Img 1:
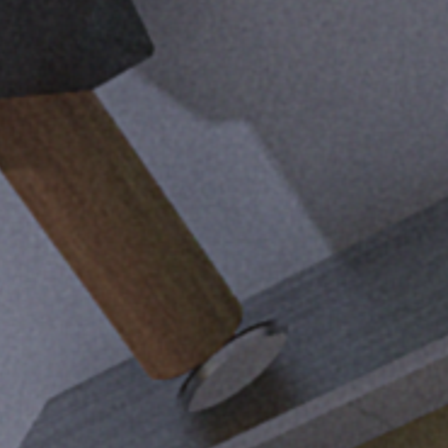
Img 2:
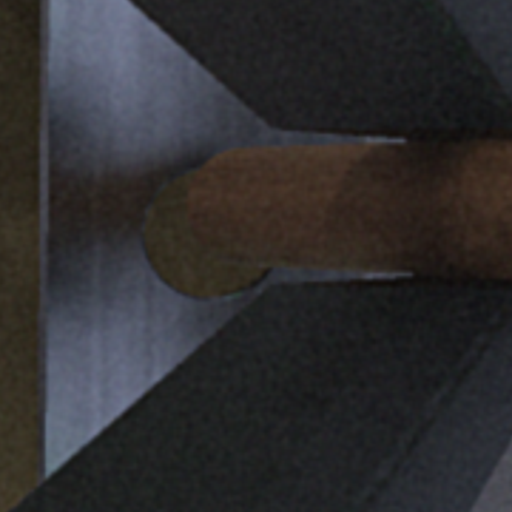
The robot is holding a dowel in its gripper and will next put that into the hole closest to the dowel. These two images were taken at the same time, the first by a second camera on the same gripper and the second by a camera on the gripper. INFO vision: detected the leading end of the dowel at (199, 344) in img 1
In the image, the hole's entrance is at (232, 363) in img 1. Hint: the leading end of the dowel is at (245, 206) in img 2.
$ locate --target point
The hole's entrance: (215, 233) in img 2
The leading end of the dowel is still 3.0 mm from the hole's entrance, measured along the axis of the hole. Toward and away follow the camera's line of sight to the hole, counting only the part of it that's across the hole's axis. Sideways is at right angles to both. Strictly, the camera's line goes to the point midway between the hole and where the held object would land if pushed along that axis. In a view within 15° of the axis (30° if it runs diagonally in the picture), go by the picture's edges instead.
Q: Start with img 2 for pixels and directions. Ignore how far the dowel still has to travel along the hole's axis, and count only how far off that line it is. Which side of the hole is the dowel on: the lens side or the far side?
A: the far side
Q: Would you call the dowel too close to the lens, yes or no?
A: No
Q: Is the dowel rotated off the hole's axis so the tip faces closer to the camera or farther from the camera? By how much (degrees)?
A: 0°
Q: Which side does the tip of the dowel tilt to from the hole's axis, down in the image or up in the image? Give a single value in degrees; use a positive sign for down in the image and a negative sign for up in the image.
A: 0
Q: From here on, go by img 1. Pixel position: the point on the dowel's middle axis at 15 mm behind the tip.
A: (119, 232)
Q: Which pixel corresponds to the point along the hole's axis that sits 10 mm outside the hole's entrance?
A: (180, 289)
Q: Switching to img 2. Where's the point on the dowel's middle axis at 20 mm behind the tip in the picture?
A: (356, 207)
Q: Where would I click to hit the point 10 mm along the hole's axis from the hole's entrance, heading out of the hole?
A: (267, 234)
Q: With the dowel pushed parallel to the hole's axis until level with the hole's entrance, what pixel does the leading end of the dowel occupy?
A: (230, 206)
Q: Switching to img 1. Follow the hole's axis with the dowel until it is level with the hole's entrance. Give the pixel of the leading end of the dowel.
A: (214, 366)
